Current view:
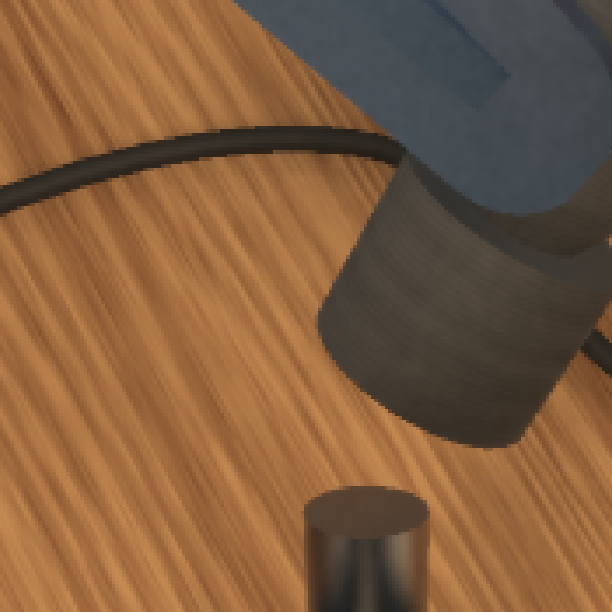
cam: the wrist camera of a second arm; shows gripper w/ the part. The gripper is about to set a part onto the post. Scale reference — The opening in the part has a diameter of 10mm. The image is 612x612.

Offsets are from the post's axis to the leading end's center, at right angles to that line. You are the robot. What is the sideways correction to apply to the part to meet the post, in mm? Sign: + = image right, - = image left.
-4 mm

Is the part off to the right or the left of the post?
It's off to the right.

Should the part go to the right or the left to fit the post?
It should go to the left.

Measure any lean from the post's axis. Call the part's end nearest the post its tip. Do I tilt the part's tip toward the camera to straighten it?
Yes.

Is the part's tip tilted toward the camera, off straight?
No.

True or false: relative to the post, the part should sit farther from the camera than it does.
False

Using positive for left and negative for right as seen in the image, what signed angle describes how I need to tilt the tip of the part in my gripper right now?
-29°

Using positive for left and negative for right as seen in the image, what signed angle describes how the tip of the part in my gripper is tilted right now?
29°

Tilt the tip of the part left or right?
Right
